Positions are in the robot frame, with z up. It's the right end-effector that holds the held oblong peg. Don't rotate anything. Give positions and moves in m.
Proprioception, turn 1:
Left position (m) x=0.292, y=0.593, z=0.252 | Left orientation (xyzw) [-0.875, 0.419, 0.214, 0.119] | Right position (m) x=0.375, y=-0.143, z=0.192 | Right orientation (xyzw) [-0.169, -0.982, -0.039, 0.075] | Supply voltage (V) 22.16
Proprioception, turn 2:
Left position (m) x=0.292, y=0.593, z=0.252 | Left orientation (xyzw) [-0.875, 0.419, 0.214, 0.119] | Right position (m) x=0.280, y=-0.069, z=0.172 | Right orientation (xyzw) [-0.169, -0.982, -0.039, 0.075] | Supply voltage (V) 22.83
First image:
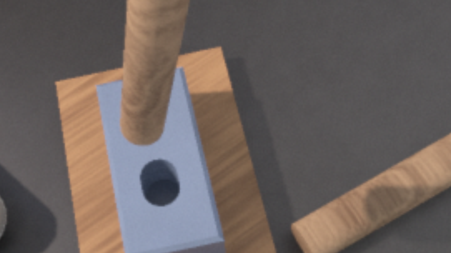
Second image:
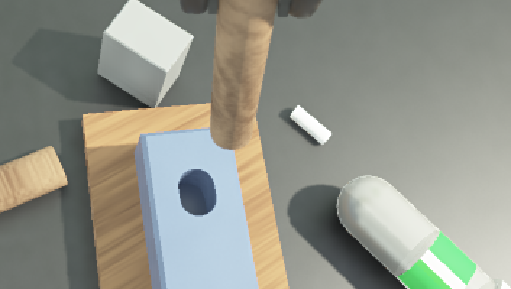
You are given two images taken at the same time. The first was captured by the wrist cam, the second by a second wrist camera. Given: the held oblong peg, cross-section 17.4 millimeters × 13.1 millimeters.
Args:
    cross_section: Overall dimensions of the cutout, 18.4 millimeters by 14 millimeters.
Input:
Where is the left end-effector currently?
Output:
x=0.292, y=0.593, z=0.252
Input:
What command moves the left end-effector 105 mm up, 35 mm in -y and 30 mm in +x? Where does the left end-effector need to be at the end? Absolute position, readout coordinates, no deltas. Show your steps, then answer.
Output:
Now at x=0.292, y=0.593, z=0.252
Move by x=0.030, y=-0.035, z=0.105
x: 0.292 + 0.030 = 0.322
y: 0.593 - 0.035 = 0.558
z: 0.252 + 0.105 = 0.357
So: x=0.322, y=0.558, z=0.357
